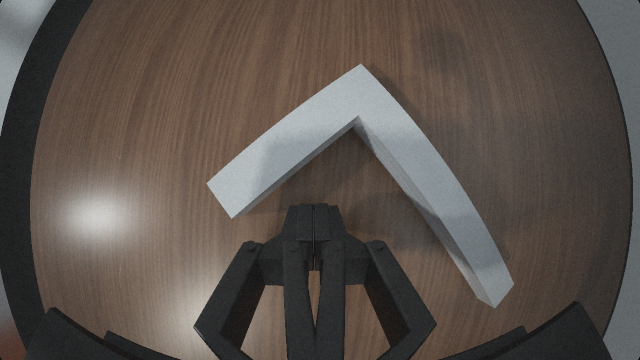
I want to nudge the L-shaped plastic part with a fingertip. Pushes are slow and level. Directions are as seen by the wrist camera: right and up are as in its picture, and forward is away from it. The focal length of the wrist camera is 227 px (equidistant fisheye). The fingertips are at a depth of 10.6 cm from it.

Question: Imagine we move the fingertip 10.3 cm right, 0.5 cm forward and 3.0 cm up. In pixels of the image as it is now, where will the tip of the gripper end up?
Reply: [486, 160]

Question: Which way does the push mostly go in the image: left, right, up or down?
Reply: right

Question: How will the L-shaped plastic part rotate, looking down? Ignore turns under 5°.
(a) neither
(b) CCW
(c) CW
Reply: a

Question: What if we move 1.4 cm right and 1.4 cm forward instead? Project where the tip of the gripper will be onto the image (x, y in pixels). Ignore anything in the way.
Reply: [340, 214]
